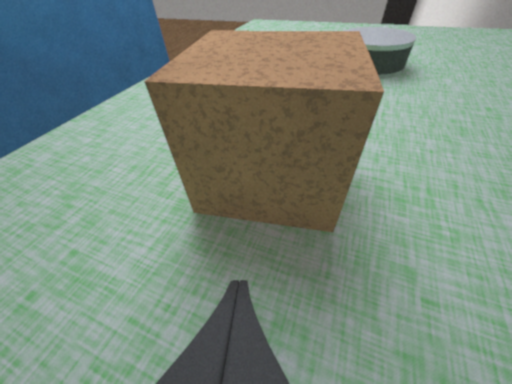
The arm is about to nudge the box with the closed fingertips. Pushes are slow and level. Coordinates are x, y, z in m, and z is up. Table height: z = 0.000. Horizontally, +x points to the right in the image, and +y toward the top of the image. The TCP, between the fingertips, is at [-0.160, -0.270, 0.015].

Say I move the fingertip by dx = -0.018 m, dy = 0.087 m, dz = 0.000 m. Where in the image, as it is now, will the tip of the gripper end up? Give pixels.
[219, 157]

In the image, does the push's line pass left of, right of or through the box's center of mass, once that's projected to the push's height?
Left of it

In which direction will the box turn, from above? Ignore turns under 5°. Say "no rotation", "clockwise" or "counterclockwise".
clockwise
